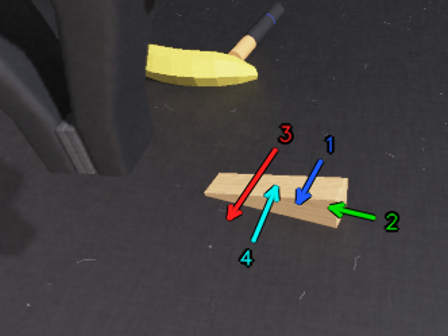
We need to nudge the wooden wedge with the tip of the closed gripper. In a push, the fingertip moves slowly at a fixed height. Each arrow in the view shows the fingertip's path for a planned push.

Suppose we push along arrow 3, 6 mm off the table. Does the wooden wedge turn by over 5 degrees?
Yes

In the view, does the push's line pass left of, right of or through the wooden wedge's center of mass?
Left of it

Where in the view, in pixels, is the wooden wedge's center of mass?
[291, 195]

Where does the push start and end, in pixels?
From [275, 149] to [229, 218]
